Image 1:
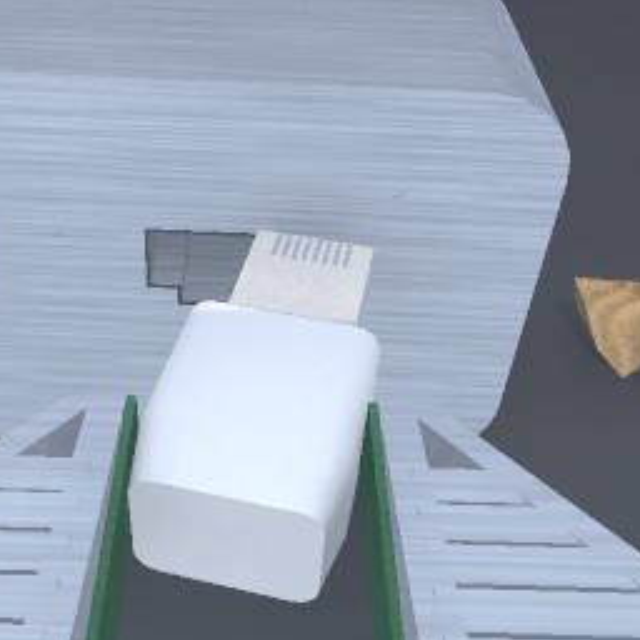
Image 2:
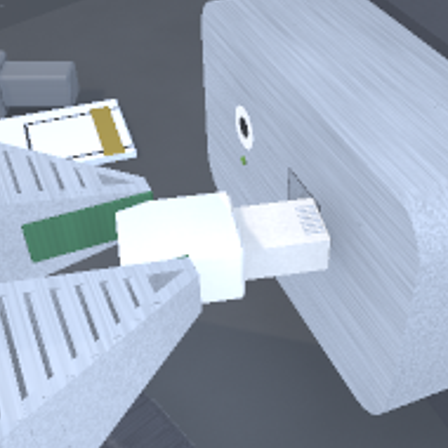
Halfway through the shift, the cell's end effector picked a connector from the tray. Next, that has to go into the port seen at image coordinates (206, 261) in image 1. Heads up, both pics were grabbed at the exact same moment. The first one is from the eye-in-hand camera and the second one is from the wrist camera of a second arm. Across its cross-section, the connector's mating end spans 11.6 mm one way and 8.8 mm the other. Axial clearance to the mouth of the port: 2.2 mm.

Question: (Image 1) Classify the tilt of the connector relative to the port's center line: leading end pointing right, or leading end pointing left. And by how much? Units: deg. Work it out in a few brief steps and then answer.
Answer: Leading end at (314, 263)
30 mm back along its center line: (240, 492)
If it were straight, that would be at (326, 505)
The difference has a component of 85.6 px left
At about 13.05 px/mm, that's 85.6 / 13.05 = 6.6 mm
Its rear end leans asin(6.6 / 30) = 13° that way, so its leading end points right
Final answer: 13 degrees right

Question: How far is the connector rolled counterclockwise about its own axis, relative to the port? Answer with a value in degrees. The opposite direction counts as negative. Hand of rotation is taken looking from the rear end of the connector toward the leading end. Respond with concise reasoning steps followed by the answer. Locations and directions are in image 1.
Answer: Across its leading end, its midline runs from (258, 254) to (371, 272)
Matched to the port, that would run from (258, 253) to (371, 273)
So it's rolled about 1° counterclockwise
Final answer: 1

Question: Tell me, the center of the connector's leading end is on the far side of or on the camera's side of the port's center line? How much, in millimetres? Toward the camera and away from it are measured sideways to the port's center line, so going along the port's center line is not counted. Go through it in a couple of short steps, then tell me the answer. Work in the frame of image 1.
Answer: Image 1: leading end at (314, 263), port at (206, 261)
Image 2: leading end at (321, 232), port at (303, 202)
Let g be the gap along the axis, d the offset away from image 1's camera, and s the offset to the right in image 1
s ≈ 11.1 mm
In image 1 it looks -0.8 mm out along the axis: 0.62 g + 0.78 d - 0.07 s = -0.8
In image 2 it looks -1.6 mm out along the axis: 0.92 g + 0.25 d - 0.29 s = -1.6
Solving: g = 2.3 mm, d = -1.8 mm
Final answer: 1.8 mm to the camera's side

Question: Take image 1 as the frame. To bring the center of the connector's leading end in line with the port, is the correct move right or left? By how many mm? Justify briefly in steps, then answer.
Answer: Leading end at (314, 263), port at (206, 261)
Gap along the axis ≈ 2.2 mm
Pushed straight in, it lands at (313, 250)
Its miss has a component of 106.9 px right
Scale that way ≈ 9.65 px/mm
Offset = 106.9 / 9.65 = 11.1 mm
Final answer: 11.1 mm left
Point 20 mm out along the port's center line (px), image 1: (193, 401)
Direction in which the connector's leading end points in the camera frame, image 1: [0.24, -0.61, 0.75]
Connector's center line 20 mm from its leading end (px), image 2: (207, 247)
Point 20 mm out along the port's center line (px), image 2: (203, 231)
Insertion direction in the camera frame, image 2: [0.92, -0.29, 0.25]
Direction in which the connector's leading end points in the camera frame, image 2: [0.99, -0.14, 0.10]
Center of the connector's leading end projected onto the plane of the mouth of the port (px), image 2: (332, 229)

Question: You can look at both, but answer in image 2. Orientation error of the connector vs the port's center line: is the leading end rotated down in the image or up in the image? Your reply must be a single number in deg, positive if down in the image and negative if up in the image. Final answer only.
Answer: 9

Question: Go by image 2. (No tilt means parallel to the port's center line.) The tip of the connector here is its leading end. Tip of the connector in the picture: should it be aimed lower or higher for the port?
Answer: higher

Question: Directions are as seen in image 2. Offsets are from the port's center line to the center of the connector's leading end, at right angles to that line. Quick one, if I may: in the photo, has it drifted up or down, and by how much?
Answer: Down, 6.2 mm

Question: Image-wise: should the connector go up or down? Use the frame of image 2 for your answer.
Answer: Up
